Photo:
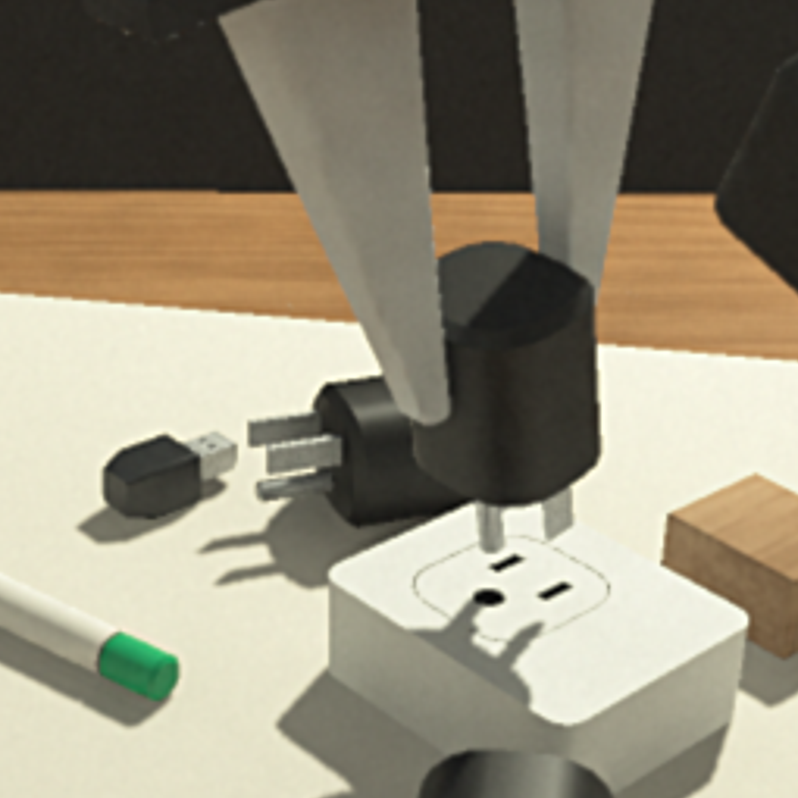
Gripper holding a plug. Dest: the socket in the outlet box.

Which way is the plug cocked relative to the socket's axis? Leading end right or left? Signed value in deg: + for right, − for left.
+7
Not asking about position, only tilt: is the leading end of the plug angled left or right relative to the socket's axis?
right
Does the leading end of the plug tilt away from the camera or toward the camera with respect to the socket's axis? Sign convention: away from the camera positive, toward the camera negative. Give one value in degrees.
+8
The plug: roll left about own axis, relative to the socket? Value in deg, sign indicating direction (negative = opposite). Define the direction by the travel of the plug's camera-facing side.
+1
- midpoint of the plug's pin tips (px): (515, 532)
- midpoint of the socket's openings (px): (511, 586)
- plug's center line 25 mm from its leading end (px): (505, 422)
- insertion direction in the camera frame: [-0.05, 0.87, 0.49]
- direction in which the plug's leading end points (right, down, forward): [0.08, 0.80, 0.60]
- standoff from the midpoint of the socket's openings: 11.9 mm
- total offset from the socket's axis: 0.3 mm
